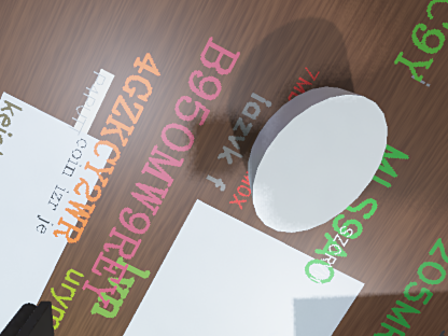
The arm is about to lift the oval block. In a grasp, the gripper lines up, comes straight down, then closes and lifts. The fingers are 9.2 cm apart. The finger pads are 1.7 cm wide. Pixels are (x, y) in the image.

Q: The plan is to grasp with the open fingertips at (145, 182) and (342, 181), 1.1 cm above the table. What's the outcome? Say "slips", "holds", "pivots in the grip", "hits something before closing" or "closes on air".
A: hits something before closing
